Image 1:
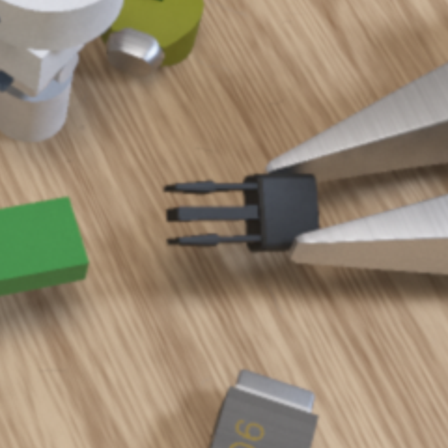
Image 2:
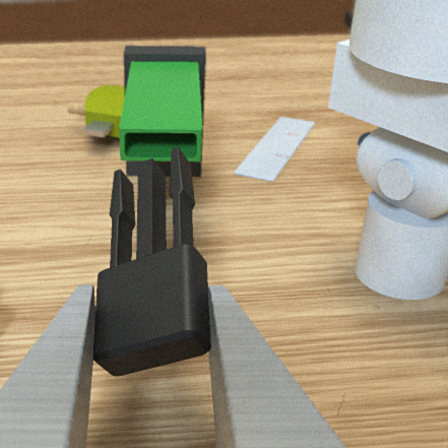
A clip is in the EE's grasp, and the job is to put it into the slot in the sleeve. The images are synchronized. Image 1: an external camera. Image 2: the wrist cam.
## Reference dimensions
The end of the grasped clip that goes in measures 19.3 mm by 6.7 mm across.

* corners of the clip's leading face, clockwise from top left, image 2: x=113, y=171, x=178, y=146, x=190, y=164, x=127, y=188
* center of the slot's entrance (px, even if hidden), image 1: x=77, y=237
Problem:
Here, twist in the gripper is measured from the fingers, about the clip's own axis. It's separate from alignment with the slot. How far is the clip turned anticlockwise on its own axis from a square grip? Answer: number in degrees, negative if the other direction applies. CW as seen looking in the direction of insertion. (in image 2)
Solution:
+28.2
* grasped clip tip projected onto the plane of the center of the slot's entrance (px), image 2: x=155, y=124
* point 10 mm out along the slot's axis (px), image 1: x=111, y=231
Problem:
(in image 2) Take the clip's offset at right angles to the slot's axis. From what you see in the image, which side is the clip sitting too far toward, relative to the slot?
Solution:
The left
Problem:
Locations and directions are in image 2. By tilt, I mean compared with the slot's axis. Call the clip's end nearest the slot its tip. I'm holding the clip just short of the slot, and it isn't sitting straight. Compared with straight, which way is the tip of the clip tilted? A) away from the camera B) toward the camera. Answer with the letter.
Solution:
B
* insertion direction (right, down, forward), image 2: [0.03, -0.56, 0.83]
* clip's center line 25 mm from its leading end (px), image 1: x=241, y=213
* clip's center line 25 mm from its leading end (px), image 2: x=151, y=251
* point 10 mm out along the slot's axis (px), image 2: x=159, y=160
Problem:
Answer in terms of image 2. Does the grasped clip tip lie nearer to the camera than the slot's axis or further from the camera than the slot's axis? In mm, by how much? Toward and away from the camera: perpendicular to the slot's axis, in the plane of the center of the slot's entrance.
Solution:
nearer, 5.9 mm
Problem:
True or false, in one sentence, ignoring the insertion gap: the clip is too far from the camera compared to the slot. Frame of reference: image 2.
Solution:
False, it is not too far from the camera.
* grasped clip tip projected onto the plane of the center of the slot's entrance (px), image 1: x=81, y=231
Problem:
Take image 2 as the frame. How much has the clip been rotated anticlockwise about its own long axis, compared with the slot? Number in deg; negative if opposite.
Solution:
+27.7
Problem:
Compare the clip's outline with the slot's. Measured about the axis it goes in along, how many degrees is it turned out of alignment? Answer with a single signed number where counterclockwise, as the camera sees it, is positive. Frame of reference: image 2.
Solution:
+27.7 degrees
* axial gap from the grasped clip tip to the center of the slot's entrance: 27.0 mm
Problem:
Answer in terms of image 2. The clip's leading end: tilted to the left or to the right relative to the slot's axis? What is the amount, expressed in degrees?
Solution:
left, 2.8 degrees
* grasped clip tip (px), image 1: x=171, y=214
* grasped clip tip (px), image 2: x=152, y=168
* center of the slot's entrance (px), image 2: x=160, y=145
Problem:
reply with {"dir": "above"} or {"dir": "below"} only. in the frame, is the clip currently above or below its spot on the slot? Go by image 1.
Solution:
{"dir": "above"}
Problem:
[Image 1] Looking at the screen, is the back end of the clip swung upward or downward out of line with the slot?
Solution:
downward
